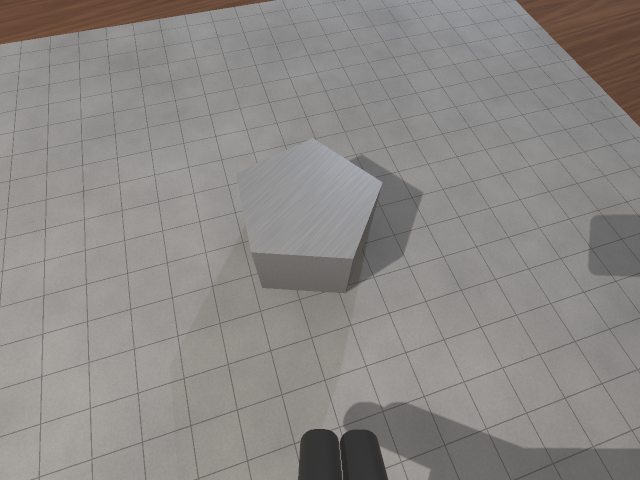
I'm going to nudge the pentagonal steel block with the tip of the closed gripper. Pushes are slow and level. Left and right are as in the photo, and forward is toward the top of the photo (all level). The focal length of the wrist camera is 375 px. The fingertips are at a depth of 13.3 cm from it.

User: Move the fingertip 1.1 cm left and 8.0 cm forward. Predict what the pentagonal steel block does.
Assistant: It slides along with almost no turn.
